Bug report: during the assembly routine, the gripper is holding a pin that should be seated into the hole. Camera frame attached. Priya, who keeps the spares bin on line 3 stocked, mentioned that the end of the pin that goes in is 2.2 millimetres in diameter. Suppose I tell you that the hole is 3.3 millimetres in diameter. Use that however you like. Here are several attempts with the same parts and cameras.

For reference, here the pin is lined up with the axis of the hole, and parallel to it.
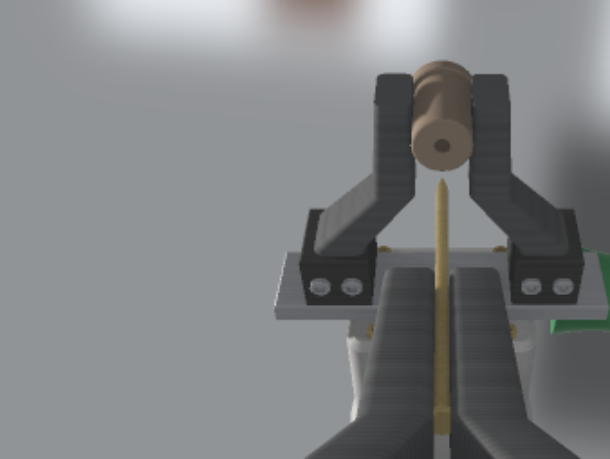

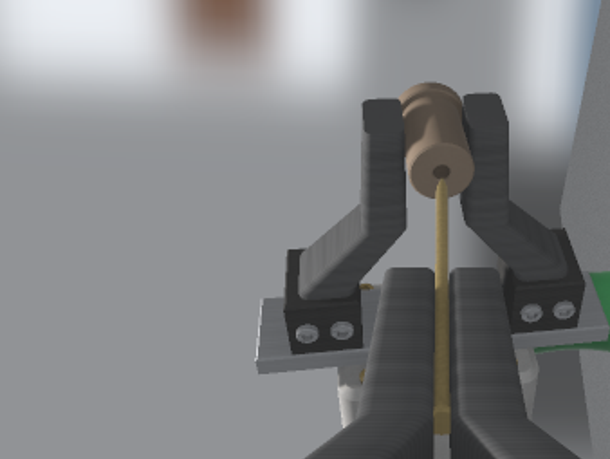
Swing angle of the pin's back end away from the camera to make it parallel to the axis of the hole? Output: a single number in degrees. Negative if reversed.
-1

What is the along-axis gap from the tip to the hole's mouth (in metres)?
0.0002

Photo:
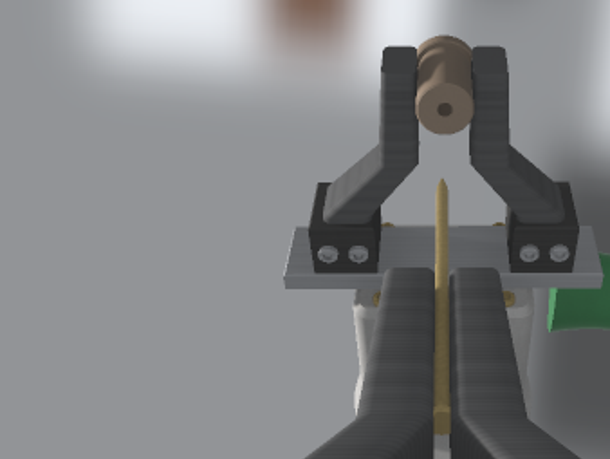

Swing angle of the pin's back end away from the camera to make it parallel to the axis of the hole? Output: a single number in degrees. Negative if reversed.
-2

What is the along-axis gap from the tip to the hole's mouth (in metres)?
0.0247

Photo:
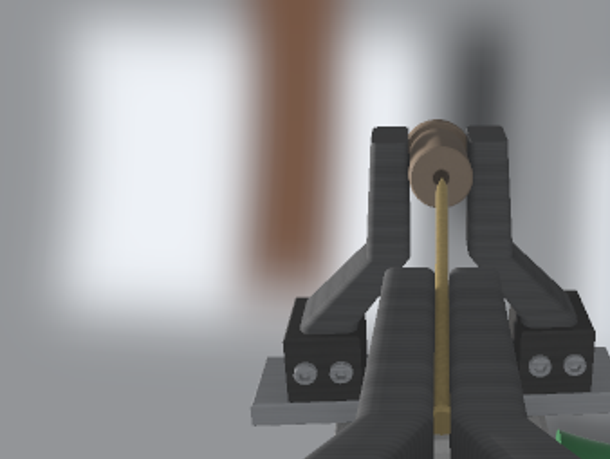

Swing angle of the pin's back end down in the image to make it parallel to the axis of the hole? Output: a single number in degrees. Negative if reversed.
-21

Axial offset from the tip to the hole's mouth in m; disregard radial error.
Hard to tell from nearly end-on: probably 0.0000 to 0.0120 m. A look from the side would settle it.

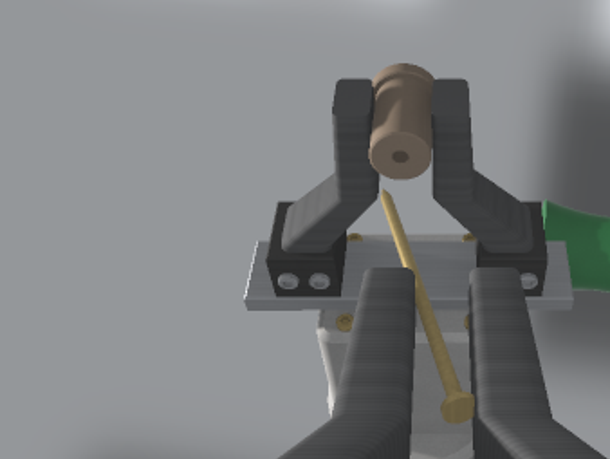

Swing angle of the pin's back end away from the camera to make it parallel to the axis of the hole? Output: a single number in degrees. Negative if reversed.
10

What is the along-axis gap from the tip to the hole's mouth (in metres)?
0.0108

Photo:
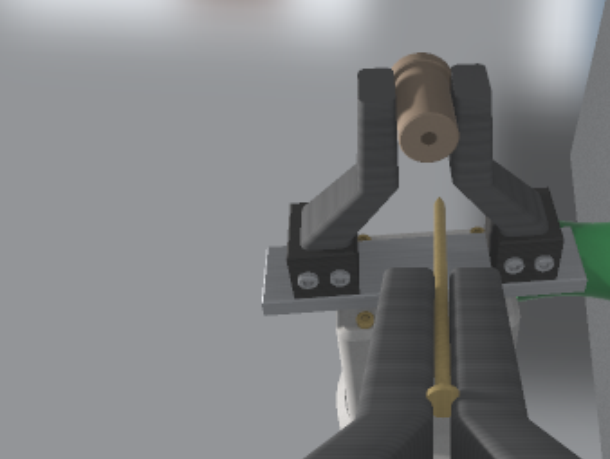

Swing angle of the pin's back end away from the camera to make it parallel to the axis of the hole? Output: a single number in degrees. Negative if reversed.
11

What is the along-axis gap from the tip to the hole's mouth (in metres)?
0.0156
